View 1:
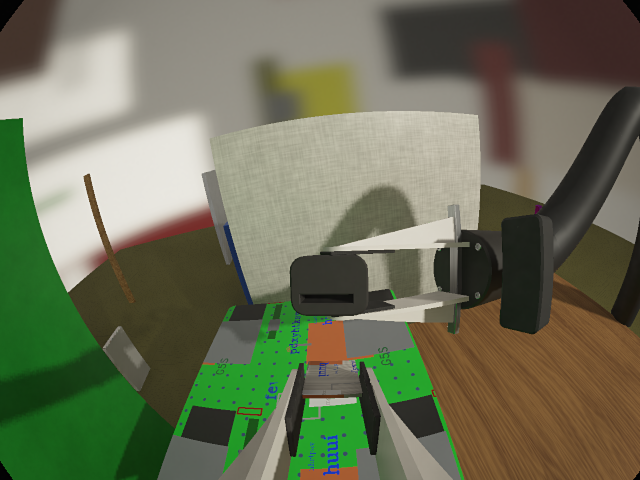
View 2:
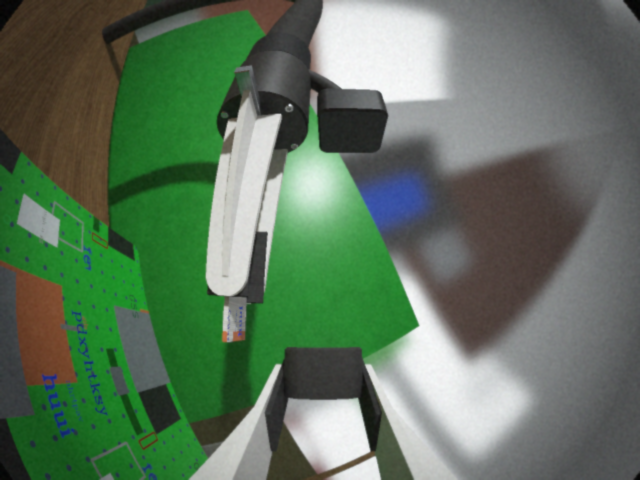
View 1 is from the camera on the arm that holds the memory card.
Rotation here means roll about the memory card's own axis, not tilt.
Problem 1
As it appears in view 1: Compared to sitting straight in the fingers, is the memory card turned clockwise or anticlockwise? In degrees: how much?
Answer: 0.0°
